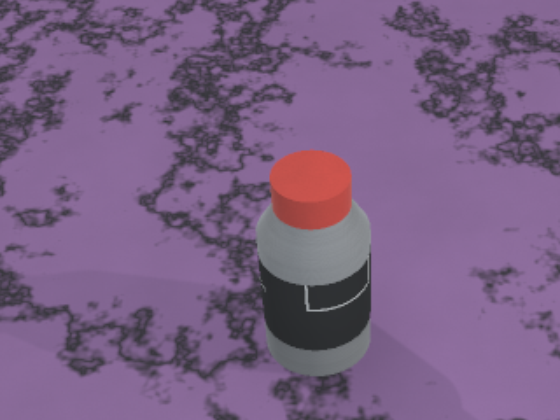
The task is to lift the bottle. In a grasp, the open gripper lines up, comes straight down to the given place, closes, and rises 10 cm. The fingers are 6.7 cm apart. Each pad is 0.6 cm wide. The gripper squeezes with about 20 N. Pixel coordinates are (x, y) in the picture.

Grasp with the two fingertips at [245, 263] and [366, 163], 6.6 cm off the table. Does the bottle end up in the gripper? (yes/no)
yes
